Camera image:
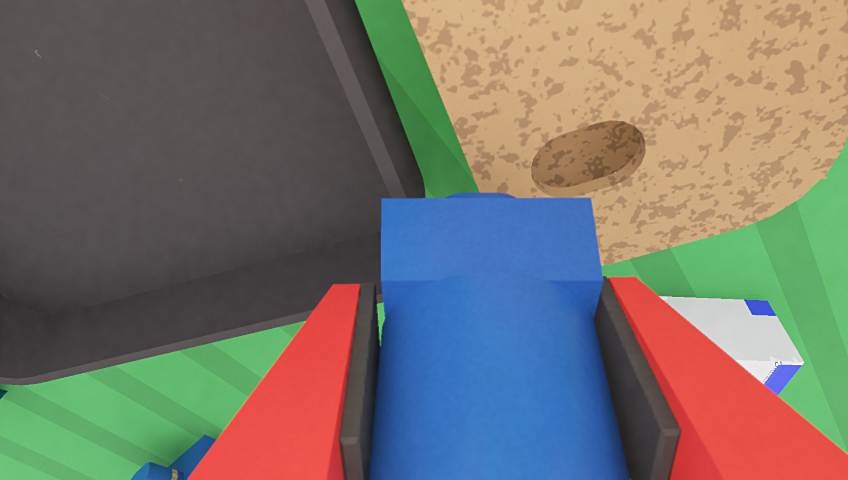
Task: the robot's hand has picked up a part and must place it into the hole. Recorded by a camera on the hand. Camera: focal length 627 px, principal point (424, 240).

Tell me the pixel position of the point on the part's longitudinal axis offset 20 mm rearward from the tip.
(485, 301)

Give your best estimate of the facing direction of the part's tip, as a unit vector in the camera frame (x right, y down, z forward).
[0.02, -0.68, 0.73]

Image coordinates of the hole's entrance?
(587, 161)

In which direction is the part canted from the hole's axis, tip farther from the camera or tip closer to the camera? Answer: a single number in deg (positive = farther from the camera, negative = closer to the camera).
-0.3

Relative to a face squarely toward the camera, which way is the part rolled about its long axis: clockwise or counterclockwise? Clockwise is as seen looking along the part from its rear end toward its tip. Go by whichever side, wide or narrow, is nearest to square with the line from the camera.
Clockwise

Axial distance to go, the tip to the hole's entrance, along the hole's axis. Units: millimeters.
4.9 mm

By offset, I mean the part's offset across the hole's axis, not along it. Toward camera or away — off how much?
1.9 mm away from the camera.

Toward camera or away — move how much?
1.9 mm toward the camera.

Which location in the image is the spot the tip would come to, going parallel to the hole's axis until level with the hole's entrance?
(476, 200)

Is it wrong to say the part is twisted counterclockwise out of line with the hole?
Yes

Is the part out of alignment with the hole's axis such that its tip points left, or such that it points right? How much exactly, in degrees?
3.3° right

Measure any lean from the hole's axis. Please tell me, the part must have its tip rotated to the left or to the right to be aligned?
To the left.

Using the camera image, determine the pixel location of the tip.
(479, 217)
